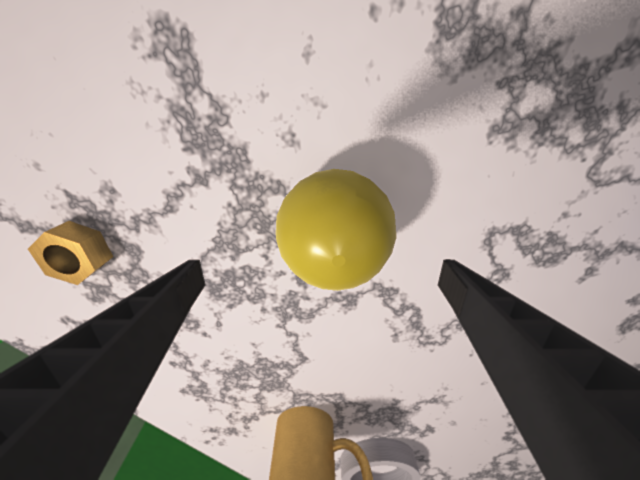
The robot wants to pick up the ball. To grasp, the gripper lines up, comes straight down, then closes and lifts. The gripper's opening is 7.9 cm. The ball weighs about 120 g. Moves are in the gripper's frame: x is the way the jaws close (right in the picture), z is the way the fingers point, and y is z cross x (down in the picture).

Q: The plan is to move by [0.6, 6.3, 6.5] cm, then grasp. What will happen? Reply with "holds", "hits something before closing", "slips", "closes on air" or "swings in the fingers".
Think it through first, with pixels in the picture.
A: Open fingertips: [270, 297] and [391, 297]
Their height above the table: 4.5 cm
Way in: clear.
Between the pads: nothing. They close 0.4 cm to the side of it.
Answer: closes on air

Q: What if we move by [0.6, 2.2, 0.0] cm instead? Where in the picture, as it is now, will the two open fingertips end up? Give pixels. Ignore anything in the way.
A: [231, 322] and [445, 322]

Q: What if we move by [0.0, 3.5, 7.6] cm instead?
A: [259, 251] and [382, 251]

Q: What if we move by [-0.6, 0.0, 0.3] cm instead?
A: [190, 267] and [420, 267]

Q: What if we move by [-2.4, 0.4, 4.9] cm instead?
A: [195, 224] and [352, 224]

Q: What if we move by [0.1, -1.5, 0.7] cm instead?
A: [204, 224] and [442, 223]

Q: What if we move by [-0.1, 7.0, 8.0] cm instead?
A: [264, 291] and [375, 291]

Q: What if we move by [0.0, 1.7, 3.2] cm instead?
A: [236, 264] and [406, 264]

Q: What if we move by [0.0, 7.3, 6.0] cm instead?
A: [260, 315] and [381, 315]
